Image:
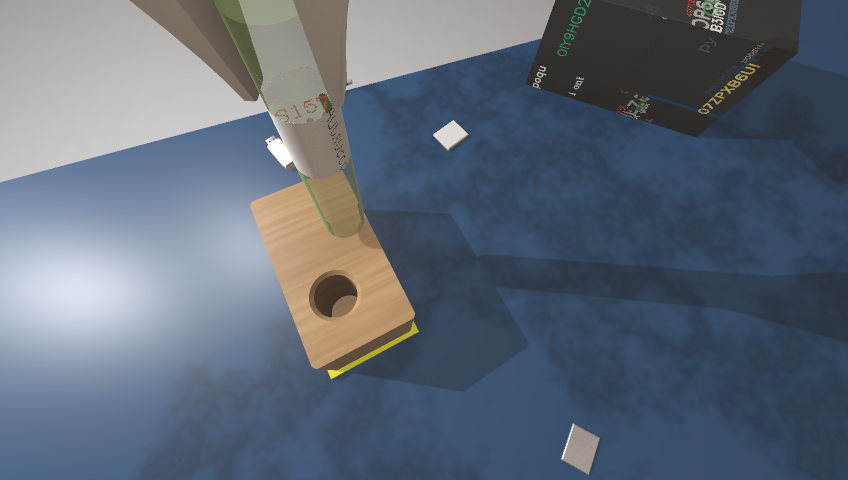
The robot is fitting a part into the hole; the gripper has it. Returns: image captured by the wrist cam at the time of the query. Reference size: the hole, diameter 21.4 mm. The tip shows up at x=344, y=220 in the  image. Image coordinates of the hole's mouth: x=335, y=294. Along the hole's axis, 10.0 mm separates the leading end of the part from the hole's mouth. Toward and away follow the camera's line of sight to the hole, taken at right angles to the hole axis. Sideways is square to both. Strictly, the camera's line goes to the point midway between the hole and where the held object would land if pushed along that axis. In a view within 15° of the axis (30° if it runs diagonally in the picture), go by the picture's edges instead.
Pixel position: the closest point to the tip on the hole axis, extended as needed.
x=331, y=290
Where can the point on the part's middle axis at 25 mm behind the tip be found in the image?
x=336, y=197
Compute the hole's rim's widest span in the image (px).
45
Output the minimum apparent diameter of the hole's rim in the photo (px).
41
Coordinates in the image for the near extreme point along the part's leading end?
x=352, y=234
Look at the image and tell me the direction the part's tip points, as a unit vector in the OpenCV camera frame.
[-0.05, 0.39, 0.92]
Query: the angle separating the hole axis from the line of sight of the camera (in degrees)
16
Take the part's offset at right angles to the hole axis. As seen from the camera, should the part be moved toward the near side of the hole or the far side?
near
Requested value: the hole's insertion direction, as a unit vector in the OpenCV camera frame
[-0.05, 0.39, 0.92]
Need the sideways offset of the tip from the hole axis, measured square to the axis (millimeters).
36.1
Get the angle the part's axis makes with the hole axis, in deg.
0
